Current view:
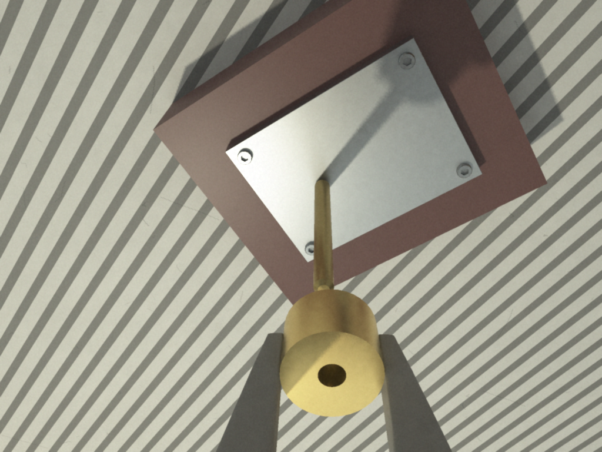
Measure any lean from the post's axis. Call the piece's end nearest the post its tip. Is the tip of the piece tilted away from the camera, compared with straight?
Yes

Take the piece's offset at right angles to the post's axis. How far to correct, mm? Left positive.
2 mm

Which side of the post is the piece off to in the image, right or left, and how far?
Right, 2 mm

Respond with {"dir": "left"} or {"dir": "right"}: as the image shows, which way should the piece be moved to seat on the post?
{"dir": "left"}
